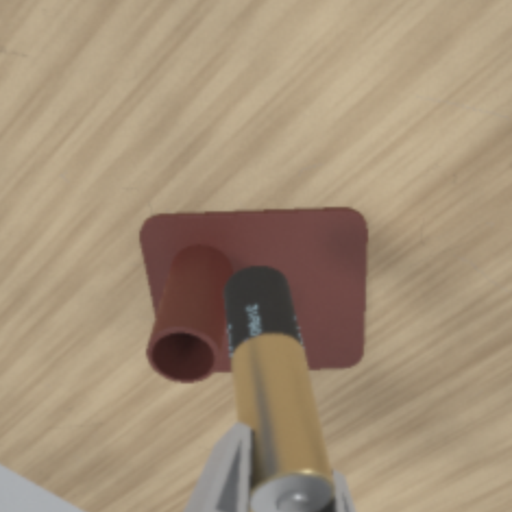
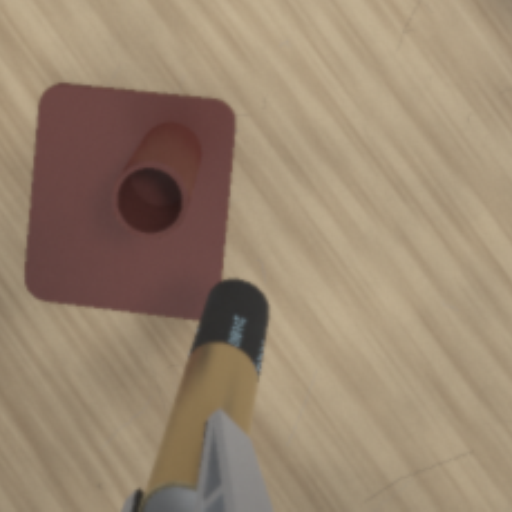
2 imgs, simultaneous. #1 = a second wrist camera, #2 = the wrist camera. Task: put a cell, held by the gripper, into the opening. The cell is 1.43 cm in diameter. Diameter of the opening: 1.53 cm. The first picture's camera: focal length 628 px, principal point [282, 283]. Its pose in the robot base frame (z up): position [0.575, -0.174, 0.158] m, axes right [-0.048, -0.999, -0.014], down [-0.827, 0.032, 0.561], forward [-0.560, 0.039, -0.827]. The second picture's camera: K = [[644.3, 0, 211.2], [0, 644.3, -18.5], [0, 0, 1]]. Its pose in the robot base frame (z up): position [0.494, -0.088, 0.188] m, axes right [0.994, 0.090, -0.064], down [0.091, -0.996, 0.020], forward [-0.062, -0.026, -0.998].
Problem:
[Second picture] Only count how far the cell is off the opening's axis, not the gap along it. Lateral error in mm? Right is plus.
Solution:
24.5 mm

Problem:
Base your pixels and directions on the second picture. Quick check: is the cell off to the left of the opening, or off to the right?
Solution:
It's off to the right.

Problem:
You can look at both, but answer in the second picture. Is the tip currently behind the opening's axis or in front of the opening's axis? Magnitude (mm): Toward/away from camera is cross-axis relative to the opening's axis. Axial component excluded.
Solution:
behind, 17.0 mm

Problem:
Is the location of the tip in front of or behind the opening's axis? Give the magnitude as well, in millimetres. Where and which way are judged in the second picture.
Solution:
behind, 17.0 mm

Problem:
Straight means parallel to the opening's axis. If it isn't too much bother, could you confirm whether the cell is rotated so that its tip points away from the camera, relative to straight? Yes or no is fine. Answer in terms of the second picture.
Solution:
No

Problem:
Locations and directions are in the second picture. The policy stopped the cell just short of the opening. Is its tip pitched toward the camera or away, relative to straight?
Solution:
Its tip is pitched toward the camera.

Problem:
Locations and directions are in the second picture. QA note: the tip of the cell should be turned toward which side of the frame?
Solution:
Left

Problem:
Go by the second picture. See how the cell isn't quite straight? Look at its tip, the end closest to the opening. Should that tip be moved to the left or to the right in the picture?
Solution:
Left

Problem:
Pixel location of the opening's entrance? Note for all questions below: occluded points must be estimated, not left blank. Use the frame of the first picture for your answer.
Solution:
[183, 357]

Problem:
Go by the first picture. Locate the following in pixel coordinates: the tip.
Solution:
[256, 289]

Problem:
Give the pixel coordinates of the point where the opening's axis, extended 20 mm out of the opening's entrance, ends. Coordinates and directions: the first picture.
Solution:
[169, 417]

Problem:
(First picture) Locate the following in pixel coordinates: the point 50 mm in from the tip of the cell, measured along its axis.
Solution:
[291, 499]

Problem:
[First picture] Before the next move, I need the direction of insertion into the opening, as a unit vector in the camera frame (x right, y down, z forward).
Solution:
[0.01, -0.56, 0.83]

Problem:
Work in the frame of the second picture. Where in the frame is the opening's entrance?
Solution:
[149, 200]

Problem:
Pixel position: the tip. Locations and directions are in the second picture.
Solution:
[238, 306]

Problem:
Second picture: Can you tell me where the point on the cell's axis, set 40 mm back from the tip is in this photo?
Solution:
[199, 466]

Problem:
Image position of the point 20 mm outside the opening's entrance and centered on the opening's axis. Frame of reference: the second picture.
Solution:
[133, 236]

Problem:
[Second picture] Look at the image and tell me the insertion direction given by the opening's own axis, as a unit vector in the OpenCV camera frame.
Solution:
[0.06, -0.02, 1.00]

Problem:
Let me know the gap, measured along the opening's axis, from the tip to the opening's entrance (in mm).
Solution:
4.7 mm

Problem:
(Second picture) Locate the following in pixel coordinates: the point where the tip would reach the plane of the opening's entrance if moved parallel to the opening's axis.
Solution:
[238, 296]

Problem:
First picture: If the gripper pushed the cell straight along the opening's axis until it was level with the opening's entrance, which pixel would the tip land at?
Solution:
[257, 278]

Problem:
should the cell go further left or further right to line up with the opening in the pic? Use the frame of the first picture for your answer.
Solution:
further left
